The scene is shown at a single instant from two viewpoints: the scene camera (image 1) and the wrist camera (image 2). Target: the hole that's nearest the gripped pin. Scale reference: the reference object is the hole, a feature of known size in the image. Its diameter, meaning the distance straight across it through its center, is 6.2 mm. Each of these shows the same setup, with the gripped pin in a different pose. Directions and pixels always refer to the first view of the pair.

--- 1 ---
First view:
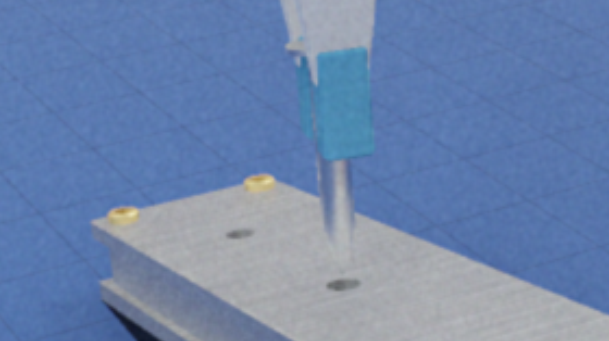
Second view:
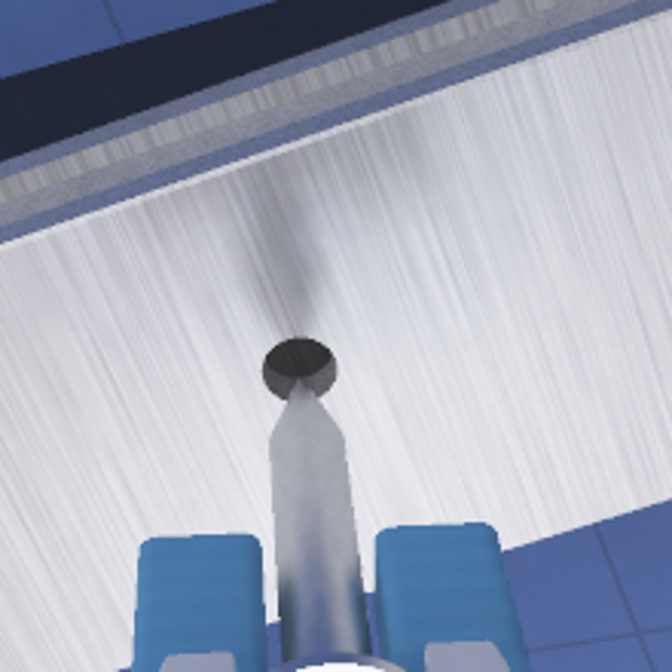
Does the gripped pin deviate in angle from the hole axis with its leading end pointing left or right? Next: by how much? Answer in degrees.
0.0°
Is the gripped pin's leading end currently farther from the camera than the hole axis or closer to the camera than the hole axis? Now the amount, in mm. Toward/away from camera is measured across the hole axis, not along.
0.0 mm
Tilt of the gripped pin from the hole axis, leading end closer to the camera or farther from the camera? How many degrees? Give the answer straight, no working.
0.0°
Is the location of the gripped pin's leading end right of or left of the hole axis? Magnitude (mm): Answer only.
0.0 mm
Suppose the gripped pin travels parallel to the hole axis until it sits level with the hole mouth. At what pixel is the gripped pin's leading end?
[343, 284]

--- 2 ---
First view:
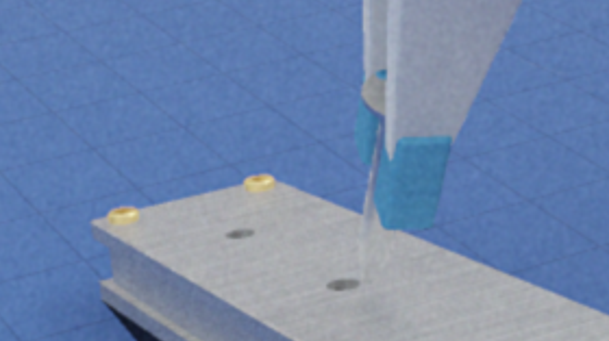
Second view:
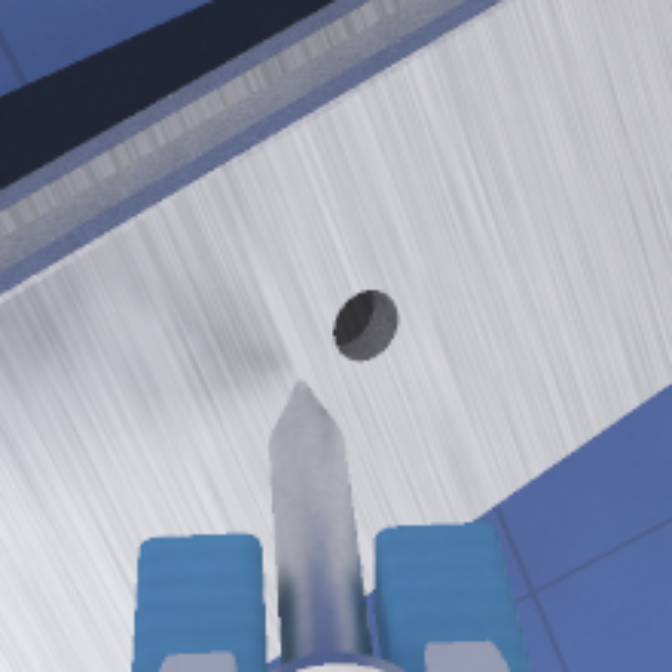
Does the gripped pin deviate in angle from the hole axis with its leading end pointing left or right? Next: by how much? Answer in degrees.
left, 10.9°
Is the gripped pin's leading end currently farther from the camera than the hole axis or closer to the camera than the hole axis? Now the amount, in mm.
closer, 6.5 mm
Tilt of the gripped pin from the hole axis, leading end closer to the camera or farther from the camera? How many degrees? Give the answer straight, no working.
farther, 24.6°
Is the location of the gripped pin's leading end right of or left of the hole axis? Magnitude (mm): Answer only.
right, 3.9 mm
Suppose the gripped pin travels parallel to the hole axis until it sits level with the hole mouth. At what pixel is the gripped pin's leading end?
[367, 295]

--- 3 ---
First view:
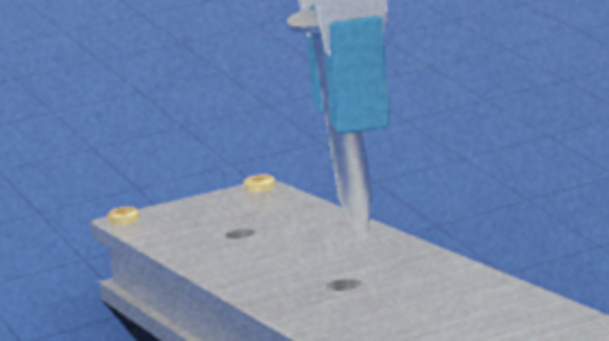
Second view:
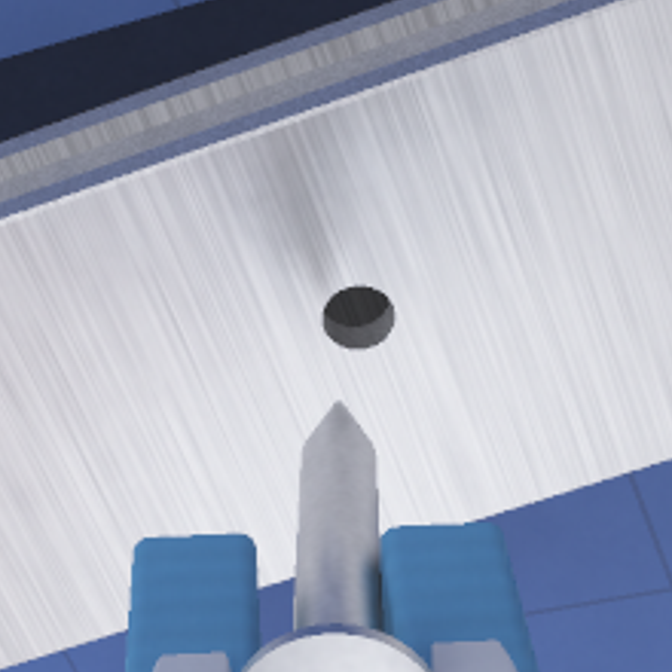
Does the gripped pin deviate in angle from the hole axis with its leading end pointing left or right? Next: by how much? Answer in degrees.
right, 4.4°
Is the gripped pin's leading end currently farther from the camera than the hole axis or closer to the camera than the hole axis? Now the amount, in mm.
closer, 1.6 mm
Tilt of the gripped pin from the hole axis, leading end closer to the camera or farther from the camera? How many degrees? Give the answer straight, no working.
farther, 5.0°
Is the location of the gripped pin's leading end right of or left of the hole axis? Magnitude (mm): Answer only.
right, 3.9 mm
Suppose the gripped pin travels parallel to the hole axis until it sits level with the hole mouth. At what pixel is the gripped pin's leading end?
[366, 285]

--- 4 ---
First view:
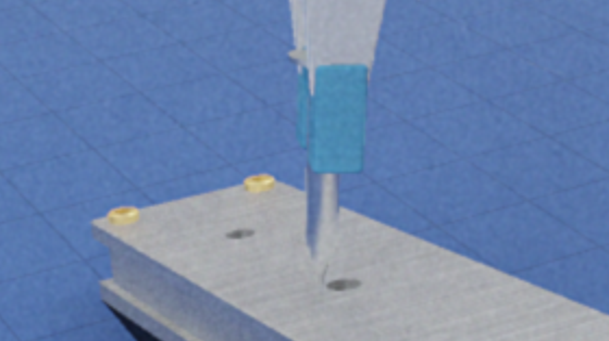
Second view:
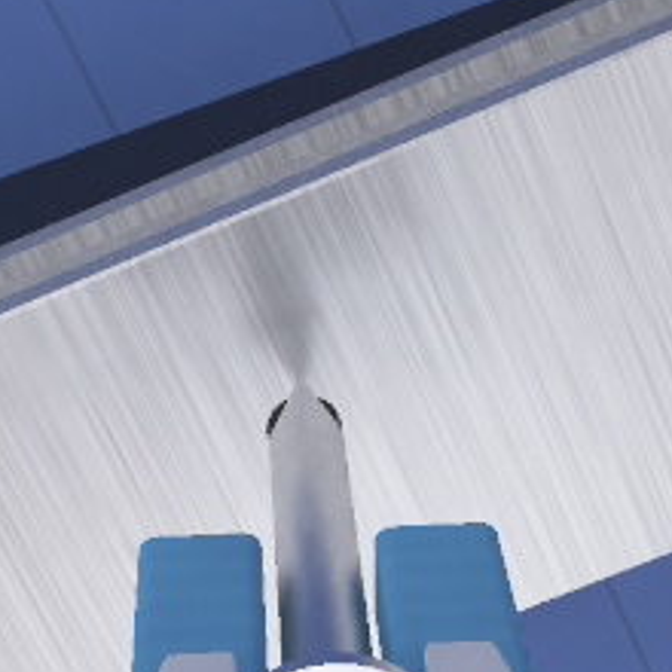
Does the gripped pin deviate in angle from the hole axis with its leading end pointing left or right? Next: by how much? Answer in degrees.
left, 6.6°
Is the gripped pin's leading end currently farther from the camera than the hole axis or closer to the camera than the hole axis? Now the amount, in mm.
closer, 0.7 mm
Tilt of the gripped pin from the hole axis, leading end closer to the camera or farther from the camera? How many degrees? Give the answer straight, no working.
farther, 0.4°
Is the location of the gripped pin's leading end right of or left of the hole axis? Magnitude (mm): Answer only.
left, 4.2 mm
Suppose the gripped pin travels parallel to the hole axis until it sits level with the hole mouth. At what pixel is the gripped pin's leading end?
[319, 288]

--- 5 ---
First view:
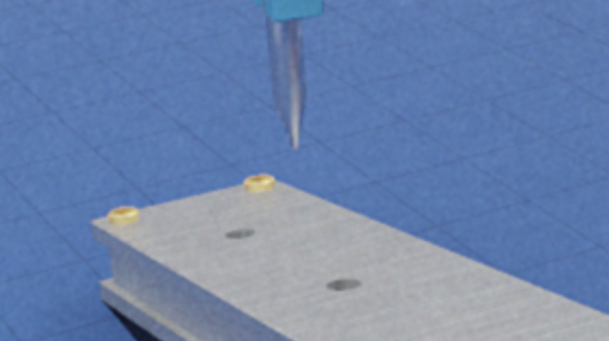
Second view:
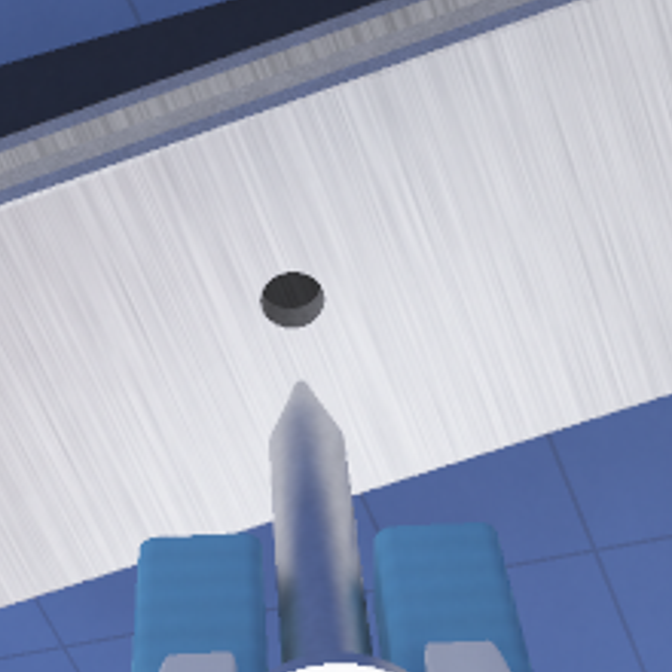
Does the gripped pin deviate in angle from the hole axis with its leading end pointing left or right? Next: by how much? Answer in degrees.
0.0°
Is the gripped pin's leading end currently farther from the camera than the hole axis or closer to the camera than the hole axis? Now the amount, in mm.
closer, 1.3 mm
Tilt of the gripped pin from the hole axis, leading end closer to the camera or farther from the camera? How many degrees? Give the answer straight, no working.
0.0°
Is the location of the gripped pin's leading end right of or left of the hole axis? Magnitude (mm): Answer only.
left, 6.3 mm
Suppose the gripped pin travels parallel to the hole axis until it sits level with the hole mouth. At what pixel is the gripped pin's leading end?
[307, 290]
